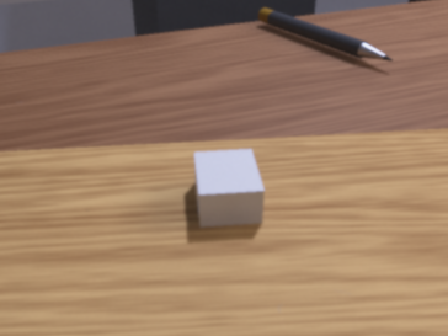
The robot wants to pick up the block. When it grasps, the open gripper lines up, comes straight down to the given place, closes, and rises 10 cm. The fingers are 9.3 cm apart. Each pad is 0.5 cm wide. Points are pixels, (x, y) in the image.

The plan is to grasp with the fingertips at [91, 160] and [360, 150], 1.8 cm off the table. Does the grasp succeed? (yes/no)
no
